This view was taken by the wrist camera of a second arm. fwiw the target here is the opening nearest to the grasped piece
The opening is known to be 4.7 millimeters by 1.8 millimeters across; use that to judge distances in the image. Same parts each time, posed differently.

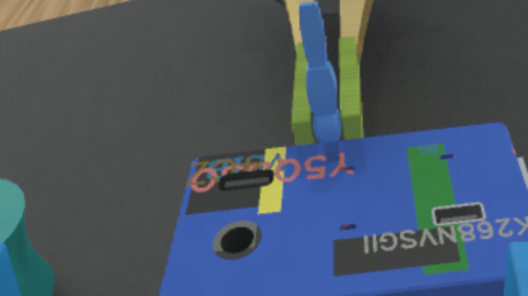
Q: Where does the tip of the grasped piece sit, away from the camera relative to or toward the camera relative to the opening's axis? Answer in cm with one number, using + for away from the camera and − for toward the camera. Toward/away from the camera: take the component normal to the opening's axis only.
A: +0.4
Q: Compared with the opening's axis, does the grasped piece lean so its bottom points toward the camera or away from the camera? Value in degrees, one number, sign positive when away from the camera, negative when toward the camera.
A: 0
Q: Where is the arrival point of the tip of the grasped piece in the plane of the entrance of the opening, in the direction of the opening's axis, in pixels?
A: (333, 160)
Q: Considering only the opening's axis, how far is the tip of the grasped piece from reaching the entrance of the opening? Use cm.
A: 0.0 cm

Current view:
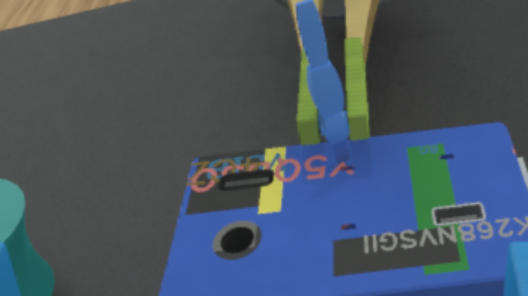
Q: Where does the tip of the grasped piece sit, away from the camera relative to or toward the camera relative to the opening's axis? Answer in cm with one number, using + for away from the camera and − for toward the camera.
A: +0.1
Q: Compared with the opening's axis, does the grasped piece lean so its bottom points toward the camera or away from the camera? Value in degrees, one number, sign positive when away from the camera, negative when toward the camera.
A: -1
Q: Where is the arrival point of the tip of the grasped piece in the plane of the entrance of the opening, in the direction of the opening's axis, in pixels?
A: (343, 165)
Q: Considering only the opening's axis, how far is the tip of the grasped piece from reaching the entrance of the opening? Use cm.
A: 0.2 cm

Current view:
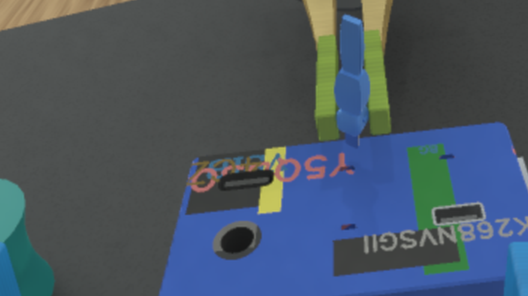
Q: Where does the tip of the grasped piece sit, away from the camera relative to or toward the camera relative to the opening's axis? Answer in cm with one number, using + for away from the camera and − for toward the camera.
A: +0.3
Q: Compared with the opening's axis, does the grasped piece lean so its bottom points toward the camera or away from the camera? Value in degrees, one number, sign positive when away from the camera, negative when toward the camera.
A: +17
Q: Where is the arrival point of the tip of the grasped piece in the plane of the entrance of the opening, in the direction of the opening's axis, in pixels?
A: (354, 160)
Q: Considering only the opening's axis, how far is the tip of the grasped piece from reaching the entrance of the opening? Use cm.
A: 0.6 cm

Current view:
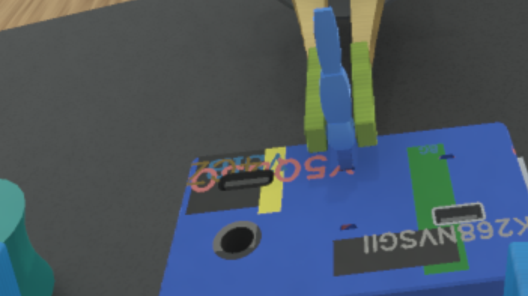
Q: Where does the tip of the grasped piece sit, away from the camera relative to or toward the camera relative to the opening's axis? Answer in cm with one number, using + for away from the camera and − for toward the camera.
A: 0.0
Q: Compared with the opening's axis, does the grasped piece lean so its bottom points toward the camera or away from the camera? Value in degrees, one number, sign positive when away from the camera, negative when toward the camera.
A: 0
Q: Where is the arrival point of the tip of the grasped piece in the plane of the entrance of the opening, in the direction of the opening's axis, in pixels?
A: (346, 168)
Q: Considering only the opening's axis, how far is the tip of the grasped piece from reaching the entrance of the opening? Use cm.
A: 0.0 cm

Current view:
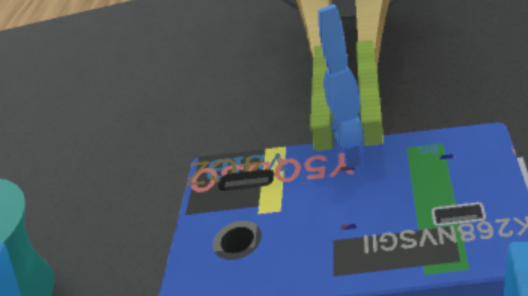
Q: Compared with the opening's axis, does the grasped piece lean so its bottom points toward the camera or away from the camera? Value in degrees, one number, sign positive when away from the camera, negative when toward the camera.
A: 0
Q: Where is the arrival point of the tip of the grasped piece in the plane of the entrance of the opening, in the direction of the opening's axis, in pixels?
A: (354, 167)
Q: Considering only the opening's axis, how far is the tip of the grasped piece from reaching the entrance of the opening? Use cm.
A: 0.0 cm
